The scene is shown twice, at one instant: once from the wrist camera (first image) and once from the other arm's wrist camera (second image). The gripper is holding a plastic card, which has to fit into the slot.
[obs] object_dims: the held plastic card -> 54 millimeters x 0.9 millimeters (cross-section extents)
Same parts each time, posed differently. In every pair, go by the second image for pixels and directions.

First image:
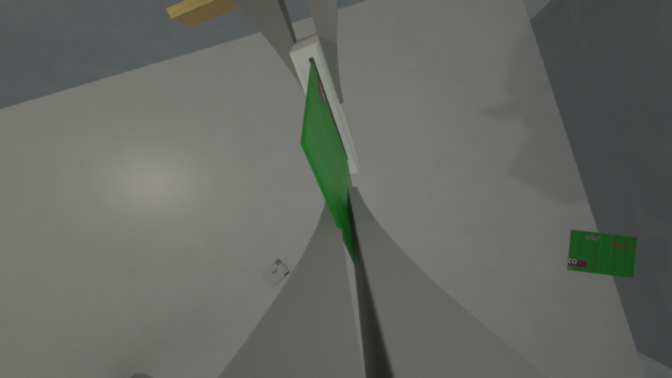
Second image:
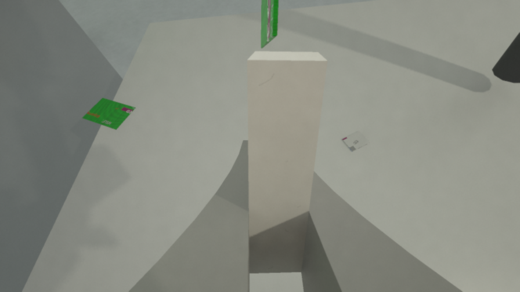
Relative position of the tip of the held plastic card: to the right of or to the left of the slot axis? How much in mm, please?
Left, 0.1 mm
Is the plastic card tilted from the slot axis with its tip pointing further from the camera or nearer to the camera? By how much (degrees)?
0°
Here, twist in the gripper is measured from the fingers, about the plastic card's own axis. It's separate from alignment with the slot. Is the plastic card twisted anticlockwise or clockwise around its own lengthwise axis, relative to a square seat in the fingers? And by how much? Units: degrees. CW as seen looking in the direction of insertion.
Anticlockwise, 19°
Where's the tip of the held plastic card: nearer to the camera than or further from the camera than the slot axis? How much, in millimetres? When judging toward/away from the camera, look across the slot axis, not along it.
Further, 0.6 mm
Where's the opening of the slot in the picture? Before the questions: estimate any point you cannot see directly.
[265, 54]
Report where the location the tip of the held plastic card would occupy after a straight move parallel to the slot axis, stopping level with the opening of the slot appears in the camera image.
[265, 54]
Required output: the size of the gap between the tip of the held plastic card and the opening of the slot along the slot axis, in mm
2.7 mm

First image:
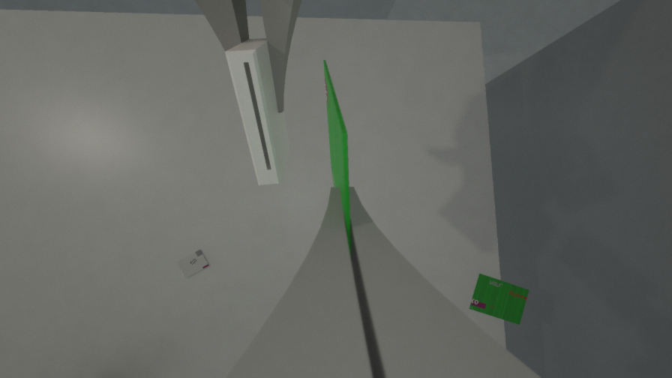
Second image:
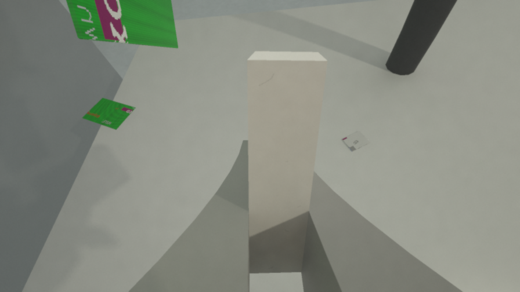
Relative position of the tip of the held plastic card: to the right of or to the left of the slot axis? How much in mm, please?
Left, 34.3 mm
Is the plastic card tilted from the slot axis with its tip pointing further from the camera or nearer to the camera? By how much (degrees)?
0°
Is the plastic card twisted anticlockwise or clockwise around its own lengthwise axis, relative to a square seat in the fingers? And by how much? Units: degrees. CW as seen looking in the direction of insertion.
Anticlockwise, 4°
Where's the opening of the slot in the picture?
[265, 54]
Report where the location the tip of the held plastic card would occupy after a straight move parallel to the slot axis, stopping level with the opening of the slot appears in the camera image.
[149, 52]
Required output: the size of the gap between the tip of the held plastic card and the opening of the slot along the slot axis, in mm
2.0 mm

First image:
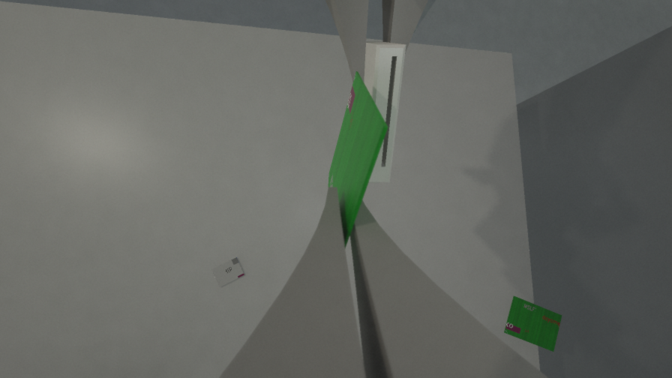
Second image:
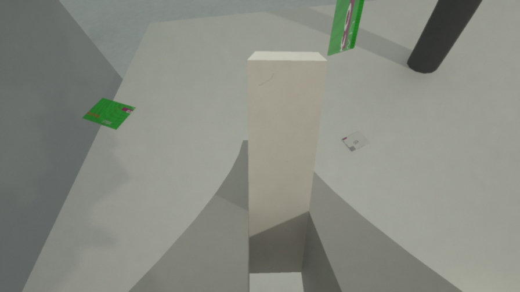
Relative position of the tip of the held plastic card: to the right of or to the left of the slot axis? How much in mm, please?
Right, 21.8 mm
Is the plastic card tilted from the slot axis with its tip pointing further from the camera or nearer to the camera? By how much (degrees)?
Nearer, 1°
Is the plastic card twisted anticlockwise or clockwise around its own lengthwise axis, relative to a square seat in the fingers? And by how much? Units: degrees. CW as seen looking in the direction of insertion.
Clockwise, 14°
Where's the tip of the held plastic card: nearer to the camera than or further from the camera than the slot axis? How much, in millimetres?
Further, 9.8 mm
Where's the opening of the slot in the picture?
[265, 54]
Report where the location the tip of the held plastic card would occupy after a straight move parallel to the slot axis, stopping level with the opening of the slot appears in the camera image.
[335, 55]
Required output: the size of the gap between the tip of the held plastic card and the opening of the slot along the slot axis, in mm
0.6 mm

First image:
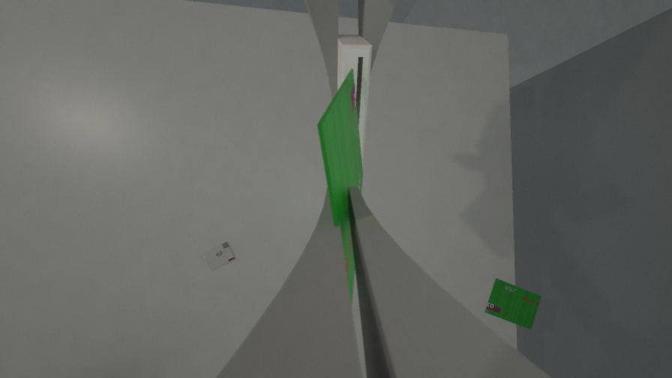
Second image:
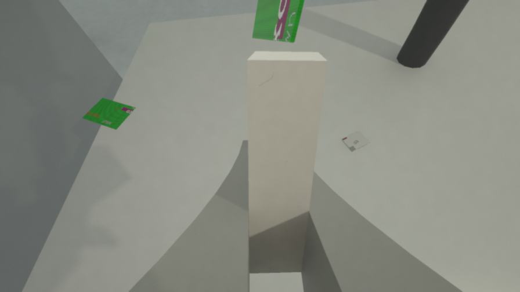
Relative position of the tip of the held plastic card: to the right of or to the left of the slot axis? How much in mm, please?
Left, 0.1 mm
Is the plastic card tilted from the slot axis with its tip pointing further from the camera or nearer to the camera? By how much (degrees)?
Further, 3°
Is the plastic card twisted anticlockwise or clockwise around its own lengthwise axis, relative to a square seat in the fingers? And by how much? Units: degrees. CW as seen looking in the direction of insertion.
Anticlockwise, 8°
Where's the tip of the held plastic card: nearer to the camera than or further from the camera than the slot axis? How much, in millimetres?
Further, 3.5 mm
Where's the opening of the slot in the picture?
[265, 54]
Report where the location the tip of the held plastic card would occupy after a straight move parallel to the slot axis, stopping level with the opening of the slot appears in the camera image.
[265, 54]
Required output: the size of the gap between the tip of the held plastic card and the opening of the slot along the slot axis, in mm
4.3 mm

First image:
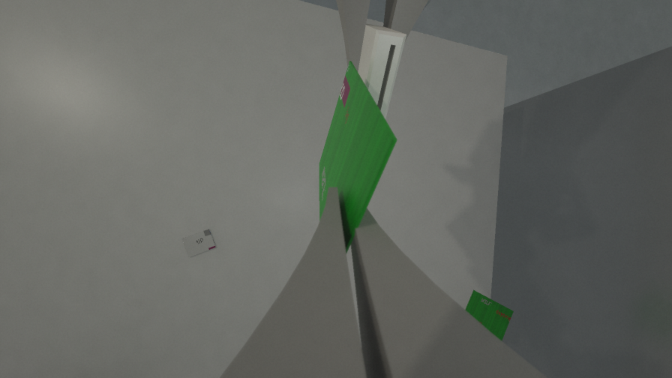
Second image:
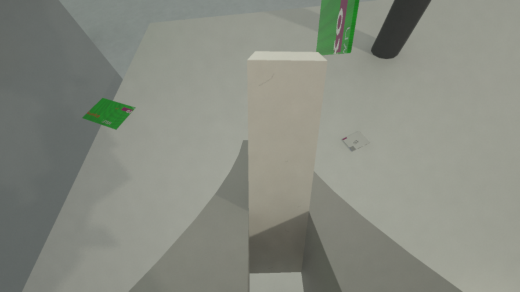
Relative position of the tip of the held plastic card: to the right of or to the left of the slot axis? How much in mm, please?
Right, 19.6 mm
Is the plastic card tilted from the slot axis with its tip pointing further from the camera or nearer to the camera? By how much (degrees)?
0°
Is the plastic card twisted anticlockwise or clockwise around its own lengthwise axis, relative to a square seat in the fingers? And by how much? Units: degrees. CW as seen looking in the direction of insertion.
Clockwise, 16°
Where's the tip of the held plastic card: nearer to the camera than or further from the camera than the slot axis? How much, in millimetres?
Further, 11.9 mm
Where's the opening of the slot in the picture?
[265, 54]
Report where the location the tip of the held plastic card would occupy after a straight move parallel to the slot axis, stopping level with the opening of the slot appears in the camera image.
[327, 55]
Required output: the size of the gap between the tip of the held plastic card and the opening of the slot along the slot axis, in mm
0.2 mm
